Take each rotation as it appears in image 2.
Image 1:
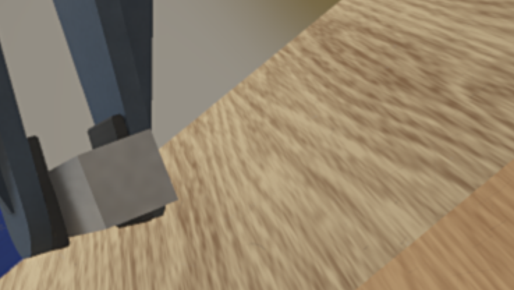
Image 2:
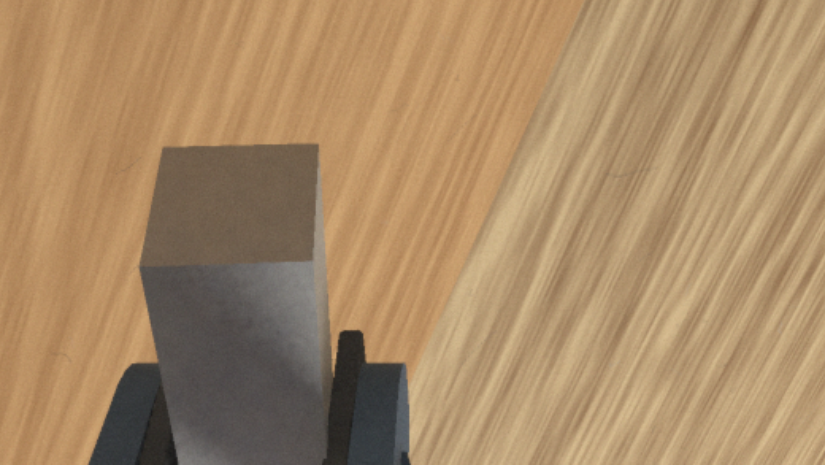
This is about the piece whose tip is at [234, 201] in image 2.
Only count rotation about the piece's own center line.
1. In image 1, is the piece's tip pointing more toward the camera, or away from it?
toward
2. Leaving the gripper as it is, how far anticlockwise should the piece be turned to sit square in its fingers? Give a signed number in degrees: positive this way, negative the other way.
-5
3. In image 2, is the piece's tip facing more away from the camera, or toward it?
toward
